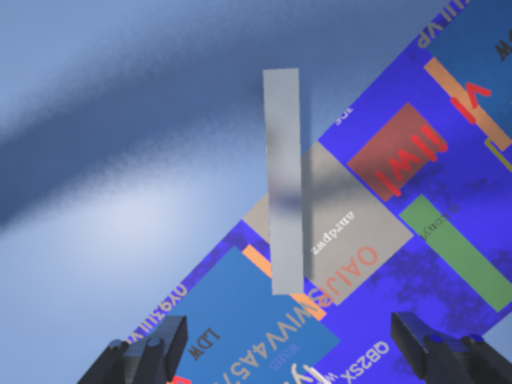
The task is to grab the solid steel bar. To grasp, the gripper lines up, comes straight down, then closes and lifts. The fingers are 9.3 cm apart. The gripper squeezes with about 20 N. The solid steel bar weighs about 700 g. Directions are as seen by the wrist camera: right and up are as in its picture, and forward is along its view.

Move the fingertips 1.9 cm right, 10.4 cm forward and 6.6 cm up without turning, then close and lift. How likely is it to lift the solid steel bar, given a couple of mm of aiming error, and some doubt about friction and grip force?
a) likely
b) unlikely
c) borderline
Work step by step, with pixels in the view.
Open fingertips: [240, 187] and [354, 184]
Their height above the table: 1.2 cm
Way in: clear.
The fingers overlap it by 0.7 cm from their tips.
Width at the pads: 2.6 cm
Once gripped, the pads press on it head-on.
Weight: about 700 g
Center of mass: [283, 187], 0.1 cm horizontally from the middle of where it's gripped
The pads can hold that.
Answer: a

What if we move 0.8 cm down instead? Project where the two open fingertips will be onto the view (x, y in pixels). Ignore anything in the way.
[187, 345] and [390, 342]

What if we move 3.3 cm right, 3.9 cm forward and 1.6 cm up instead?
[258, 270] and [416, 267]
